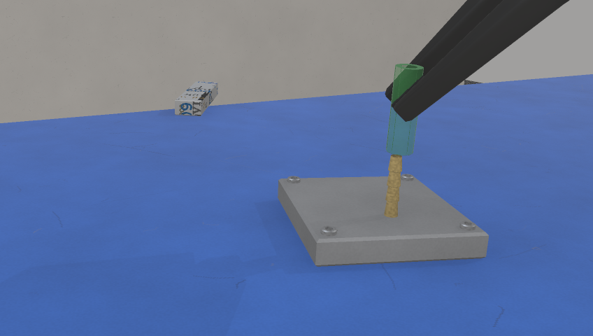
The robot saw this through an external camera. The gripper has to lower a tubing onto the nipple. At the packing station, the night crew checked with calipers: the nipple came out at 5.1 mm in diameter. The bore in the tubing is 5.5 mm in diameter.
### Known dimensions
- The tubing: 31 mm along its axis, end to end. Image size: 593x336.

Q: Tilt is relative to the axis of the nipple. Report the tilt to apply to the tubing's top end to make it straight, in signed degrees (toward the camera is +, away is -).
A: -4°
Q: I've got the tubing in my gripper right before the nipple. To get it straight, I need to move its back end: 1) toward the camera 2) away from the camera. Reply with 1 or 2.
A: 2
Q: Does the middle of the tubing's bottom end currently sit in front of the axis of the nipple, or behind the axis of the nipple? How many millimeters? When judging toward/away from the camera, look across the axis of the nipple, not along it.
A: Behind, 0.7 mm
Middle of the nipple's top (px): [396, 155]
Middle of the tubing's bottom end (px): [399, 151]
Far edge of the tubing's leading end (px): [399, 147]
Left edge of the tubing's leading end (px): [385, 150]
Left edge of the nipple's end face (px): [390, 155]
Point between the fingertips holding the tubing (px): [394, 107]
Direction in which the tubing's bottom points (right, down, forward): [-0.06, 0.94, 0.35]
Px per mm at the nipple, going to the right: 2.8
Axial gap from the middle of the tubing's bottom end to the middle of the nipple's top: 1.5 mm
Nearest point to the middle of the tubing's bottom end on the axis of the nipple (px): [396, 151]
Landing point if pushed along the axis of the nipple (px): [399, 155]
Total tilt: 4°
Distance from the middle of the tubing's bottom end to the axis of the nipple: 1.2 mm
